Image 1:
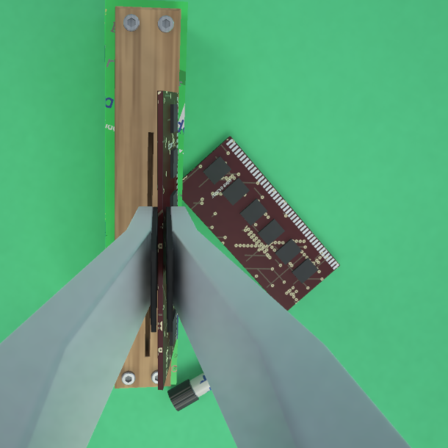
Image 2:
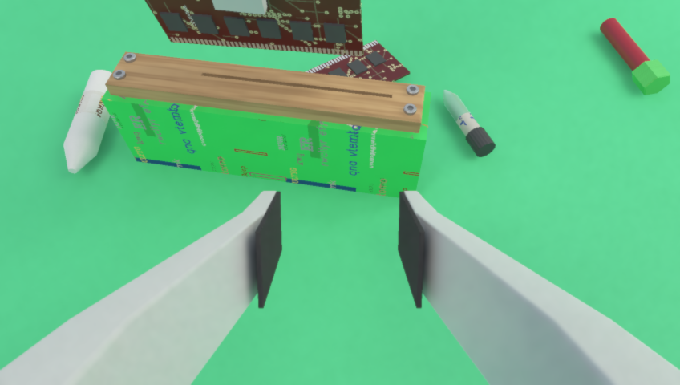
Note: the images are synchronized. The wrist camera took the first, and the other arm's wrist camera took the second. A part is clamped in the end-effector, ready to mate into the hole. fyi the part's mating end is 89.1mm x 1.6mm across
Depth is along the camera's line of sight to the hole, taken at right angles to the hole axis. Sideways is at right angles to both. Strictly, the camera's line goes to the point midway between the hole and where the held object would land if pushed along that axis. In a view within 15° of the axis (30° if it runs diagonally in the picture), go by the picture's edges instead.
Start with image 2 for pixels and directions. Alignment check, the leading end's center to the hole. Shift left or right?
right
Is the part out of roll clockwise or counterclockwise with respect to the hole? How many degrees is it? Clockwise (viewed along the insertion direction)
counterclockwise, 1°
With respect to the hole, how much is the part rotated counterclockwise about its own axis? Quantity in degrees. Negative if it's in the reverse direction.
1
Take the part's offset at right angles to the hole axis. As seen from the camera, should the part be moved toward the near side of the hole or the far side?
near
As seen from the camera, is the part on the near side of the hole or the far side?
far
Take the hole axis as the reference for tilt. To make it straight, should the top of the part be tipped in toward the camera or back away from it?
It should be tipped 13 degrees back away from the camera.
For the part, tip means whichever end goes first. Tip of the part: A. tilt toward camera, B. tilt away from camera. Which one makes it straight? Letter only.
A
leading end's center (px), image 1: [175, 220]
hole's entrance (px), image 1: [149, 249]
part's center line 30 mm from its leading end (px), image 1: [163, 242]
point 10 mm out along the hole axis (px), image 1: [151, 258]
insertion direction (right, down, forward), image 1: [-0.11, -0.22, 0.97]
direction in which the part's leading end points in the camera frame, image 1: [0.14, -0.19, 0.97]
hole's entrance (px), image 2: [295, 84]
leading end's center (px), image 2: [265, 47]
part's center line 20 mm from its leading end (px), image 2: [254, 18]
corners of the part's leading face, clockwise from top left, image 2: [176, 39], [358, 53], [358, 56], [175, 42]
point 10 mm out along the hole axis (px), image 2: [293, 67]
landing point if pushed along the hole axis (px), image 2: [268, 69]
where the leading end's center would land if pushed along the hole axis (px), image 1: [171, 212]
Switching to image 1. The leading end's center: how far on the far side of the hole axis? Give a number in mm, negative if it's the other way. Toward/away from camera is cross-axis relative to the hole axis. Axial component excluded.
-10.4
